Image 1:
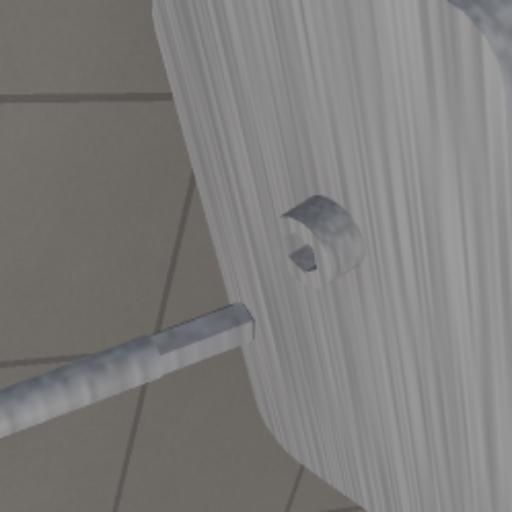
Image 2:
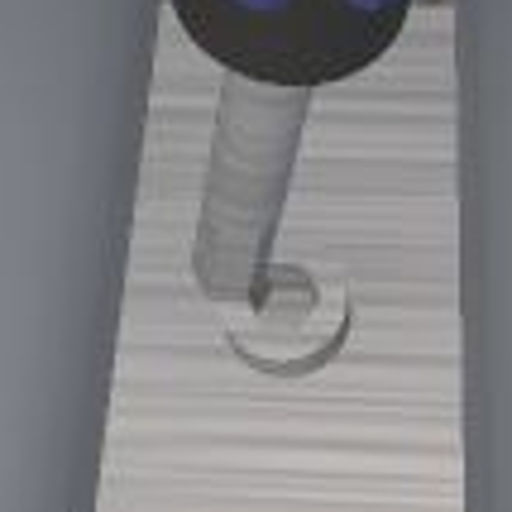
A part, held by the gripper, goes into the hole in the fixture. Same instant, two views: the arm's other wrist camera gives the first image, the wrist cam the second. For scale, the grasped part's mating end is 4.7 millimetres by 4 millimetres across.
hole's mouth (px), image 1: (300, 252)
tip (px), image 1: (245, 321)
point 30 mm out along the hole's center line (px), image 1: (44, 412)
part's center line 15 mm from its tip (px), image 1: (105, 373)
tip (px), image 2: (228, 272)
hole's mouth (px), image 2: (282, 295)
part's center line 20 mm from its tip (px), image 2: (260, 115)
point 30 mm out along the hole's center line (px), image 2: (243, 110)
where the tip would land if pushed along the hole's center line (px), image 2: (239, 313)
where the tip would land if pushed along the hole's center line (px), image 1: (313, 278)
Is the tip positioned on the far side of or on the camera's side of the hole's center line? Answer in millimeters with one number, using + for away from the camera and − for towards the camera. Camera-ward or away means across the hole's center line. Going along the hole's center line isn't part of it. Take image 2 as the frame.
-0.4
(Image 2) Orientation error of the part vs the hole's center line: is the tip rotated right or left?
left
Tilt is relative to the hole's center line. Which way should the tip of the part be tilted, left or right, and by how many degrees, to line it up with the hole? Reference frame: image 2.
Right, 11 degrees
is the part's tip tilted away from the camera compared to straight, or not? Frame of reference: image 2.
no
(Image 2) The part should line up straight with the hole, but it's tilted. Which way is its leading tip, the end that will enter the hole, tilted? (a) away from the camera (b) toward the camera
b
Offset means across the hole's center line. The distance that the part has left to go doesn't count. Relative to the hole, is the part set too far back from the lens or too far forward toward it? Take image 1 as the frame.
Too far back from the lens, 0.8 mm.
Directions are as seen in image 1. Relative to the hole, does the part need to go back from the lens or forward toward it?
Forward toward the lens, 0.8 mm.
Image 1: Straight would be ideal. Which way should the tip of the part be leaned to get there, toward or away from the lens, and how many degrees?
Toward the lens, 2°
